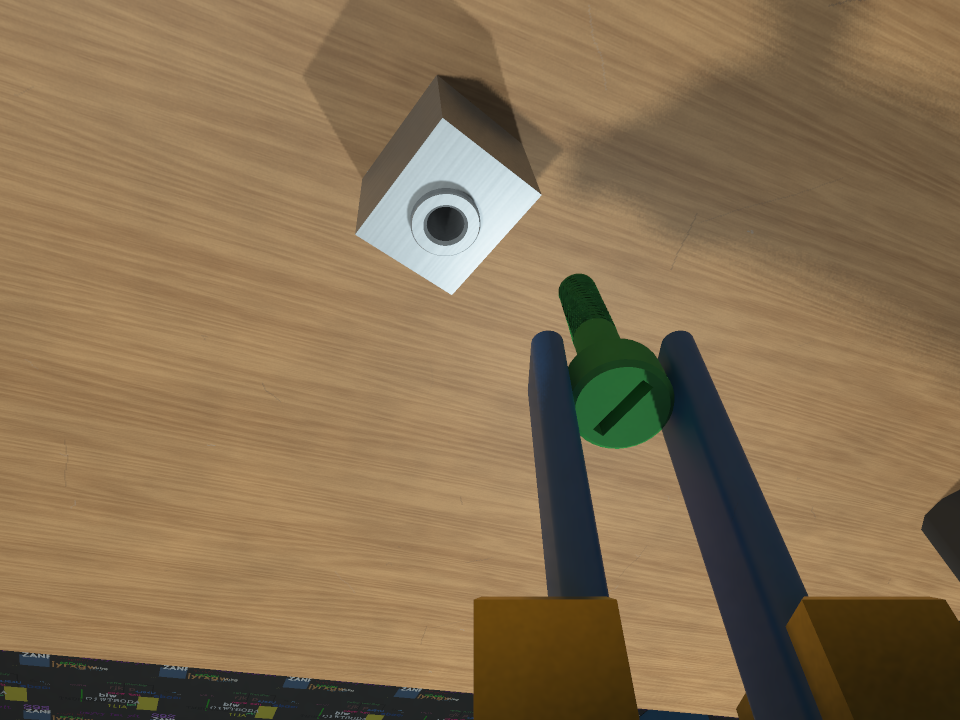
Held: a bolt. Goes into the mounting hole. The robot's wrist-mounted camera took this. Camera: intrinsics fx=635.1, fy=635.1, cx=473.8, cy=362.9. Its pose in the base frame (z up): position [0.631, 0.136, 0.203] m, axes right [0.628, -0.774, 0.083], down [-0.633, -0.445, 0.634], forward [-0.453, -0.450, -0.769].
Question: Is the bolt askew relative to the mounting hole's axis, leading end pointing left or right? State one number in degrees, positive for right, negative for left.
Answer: 2
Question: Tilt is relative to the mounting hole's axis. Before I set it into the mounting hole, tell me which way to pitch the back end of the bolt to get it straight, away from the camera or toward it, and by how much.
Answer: Away from the camera by 12°
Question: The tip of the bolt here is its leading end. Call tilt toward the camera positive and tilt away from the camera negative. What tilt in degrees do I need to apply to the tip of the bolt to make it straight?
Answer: +12°
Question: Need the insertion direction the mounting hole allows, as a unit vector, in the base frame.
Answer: [0.00, 0.00, -1.00]
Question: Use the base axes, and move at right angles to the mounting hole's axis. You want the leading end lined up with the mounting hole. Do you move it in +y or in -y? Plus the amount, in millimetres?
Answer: +y, 24 mm
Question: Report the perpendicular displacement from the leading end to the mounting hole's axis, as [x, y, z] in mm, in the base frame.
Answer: [-21.4, 23.7, 0.0]
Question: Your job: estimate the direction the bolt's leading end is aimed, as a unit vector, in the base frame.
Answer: [-0.10, -0.19, -0.98]
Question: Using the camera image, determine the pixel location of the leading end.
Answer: (577, 290)
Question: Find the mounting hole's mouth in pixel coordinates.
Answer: (445, 225)
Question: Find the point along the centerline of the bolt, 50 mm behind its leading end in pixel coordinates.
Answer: (615, 389)
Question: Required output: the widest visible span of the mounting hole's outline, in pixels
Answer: 38 px
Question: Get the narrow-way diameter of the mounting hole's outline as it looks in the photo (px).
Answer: 34 px
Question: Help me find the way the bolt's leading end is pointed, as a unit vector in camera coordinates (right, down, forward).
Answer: [0.00, -0.47, 0.88]
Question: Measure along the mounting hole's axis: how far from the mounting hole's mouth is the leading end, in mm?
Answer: 42 mm
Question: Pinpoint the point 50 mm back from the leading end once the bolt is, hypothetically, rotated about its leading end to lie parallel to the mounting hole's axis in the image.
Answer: (630, 429)
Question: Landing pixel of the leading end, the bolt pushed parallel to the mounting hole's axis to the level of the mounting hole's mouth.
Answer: (549, 216)
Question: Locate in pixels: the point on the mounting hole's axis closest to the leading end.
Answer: (453, 301)
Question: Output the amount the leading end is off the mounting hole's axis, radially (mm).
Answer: 32 mm
